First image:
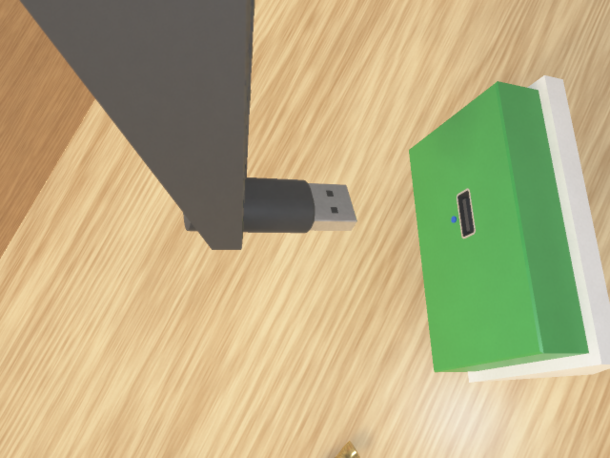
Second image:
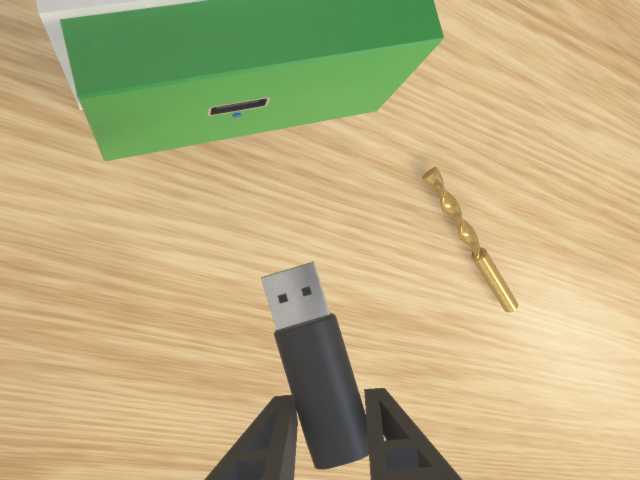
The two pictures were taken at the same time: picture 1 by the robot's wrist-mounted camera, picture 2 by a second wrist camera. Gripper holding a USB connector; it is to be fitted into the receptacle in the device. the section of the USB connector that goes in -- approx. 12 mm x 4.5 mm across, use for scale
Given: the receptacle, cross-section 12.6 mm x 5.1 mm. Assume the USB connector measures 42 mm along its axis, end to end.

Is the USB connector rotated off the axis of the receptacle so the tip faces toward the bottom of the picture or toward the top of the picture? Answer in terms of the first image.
Up
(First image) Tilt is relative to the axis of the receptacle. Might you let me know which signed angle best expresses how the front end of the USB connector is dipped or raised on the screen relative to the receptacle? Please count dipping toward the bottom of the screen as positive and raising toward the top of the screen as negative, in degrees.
-4°
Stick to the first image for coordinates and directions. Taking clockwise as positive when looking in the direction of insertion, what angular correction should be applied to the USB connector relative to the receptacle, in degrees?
17°
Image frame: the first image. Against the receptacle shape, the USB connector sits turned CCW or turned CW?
CCW
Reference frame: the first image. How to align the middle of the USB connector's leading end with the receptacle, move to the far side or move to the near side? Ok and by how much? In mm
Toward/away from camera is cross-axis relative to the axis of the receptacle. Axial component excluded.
Far side, 1 mm
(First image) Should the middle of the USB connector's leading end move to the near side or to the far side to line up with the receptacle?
Far side
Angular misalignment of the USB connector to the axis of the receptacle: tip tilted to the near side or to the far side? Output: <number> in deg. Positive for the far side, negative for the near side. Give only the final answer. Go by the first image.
-1
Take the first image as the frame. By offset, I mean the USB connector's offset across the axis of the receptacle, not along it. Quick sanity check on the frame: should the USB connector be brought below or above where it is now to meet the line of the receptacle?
Above
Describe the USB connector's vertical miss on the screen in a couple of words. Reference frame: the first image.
Too far down
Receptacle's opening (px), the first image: [465, 213]
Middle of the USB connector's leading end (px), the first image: [349, 207]
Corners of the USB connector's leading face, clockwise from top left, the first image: [346, 184], [358, 221], [351, 231], [340, 194]
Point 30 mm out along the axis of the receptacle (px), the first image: [373, 203]
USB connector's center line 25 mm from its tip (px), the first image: [256, 205]
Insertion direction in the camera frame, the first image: [0.92, 0.08, 0.39]
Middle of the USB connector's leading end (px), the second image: [287, 269]
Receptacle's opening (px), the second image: [238, 106]
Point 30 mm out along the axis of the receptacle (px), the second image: [271, 237]
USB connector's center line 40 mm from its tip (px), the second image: [341, 447]
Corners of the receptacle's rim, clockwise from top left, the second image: [211, 107], [268, 97], [264, 105], [209, 115]
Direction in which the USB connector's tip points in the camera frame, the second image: [-0.29, -0.96, 0.03]
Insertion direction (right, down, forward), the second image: [-0.25, -0.97, 0.08]
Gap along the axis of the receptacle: 37 mm
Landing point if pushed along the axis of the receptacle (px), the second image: [246, 105]
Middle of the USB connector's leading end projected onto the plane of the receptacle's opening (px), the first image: [466, 219]
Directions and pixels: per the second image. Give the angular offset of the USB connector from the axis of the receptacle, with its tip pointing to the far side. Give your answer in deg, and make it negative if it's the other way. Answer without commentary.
-3
